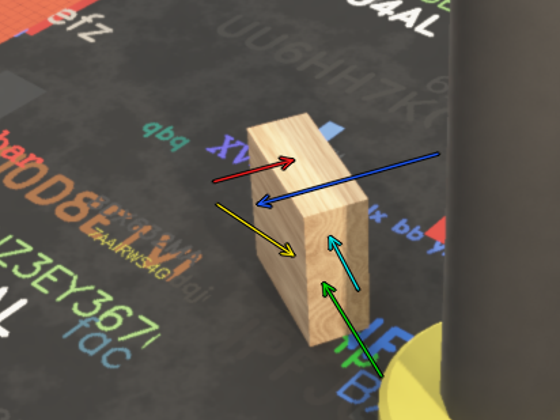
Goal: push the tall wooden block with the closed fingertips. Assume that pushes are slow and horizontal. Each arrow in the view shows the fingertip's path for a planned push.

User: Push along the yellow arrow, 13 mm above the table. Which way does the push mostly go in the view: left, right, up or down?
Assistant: right

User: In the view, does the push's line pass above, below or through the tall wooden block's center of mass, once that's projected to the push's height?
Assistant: Through it

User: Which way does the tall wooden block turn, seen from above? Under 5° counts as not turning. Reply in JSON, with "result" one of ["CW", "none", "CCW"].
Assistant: {"result": "none"}
